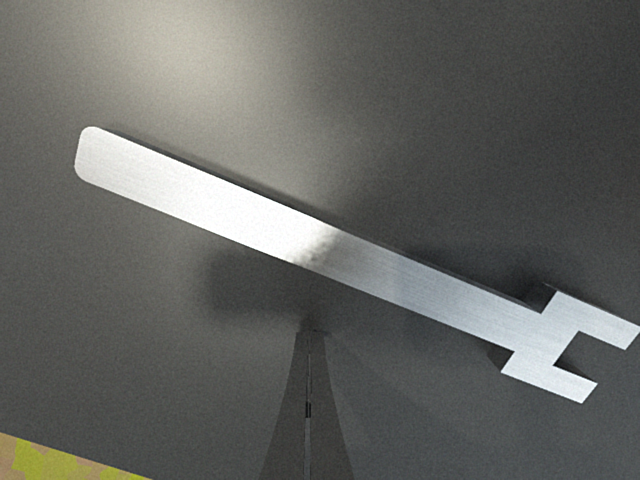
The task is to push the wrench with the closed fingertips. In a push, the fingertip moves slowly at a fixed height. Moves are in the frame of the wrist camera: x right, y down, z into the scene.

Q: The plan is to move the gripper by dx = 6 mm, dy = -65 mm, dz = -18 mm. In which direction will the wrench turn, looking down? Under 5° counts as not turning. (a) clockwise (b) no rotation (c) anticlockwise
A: a
